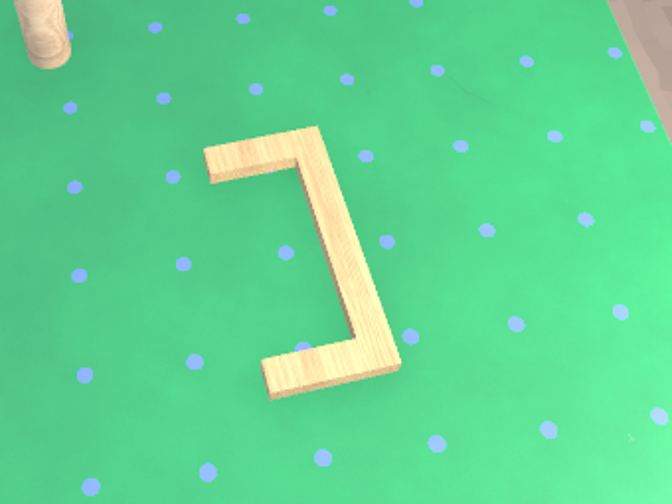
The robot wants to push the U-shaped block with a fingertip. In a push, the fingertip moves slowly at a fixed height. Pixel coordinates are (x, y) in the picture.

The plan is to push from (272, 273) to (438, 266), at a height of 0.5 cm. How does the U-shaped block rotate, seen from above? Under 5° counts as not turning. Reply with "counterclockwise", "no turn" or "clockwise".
counterclockwise
